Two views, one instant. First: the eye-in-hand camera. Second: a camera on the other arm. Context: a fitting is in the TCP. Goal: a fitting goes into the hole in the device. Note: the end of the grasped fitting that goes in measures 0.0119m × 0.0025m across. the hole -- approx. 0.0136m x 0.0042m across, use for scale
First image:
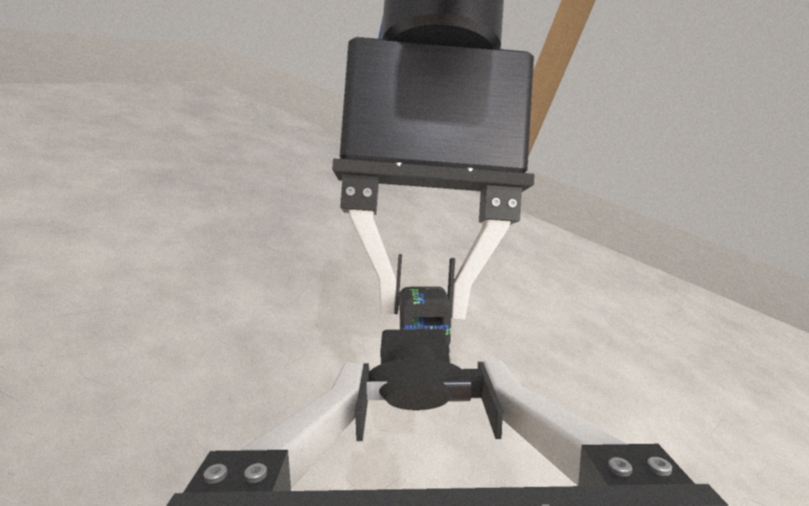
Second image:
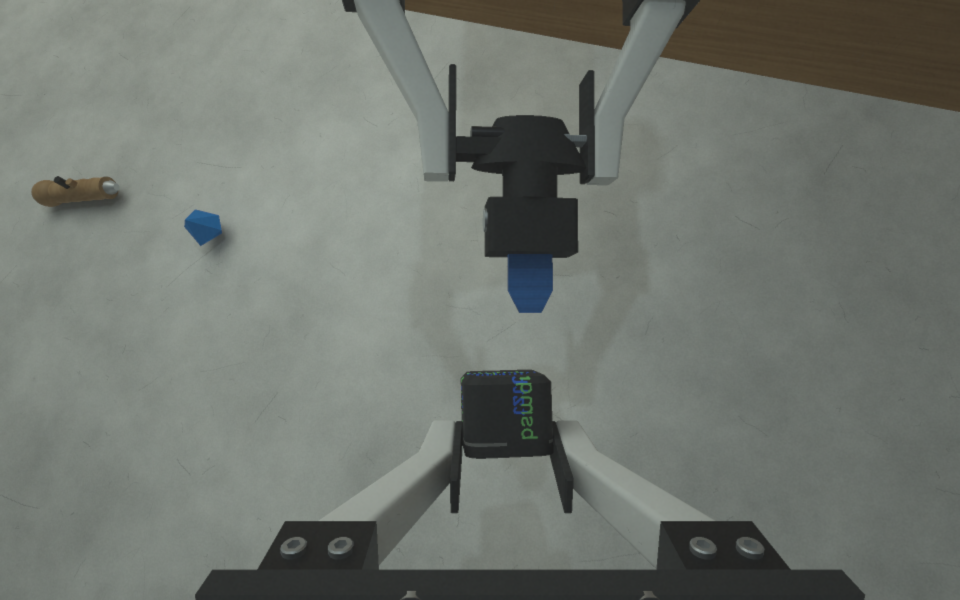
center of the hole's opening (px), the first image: [427, 322]
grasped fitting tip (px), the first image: [412, 329]
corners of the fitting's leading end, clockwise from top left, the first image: [405, 327], [419, 327], [419, 330], [405, 330]
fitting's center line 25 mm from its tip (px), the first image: [414, 356]
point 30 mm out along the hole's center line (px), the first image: [434, 351]
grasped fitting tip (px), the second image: [530, 313]
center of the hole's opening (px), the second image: [501, 374]
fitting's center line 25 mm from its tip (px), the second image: [529, 221]
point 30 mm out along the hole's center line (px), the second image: [498, 265]
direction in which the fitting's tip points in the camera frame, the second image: [0.00, 1.00, -0.04]
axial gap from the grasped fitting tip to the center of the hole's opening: 0.0165 m
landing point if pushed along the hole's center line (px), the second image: [531, 374]
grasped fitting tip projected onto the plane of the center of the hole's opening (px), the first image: [410, 314]
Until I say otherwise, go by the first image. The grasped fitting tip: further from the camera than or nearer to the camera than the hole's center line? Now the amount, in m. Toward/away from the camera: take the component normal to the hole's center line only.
0.0050 m nearer
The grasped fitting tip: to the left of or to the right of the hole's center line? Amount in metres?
0.0070 m left
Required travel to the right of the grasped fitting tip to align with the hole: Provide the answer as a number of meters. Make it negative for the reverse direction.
+0.0070
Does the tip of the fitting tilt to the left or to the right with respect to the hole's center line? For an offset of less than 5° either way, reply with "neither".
neither
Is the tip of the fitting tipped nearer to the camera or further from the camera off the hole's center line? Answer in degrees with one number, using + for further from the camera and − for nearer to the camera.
+1
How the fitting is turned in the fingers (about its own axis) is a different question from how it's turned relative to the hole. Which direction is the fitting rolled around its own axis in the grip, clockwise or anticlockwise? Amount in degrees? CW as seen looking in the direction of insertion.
0°
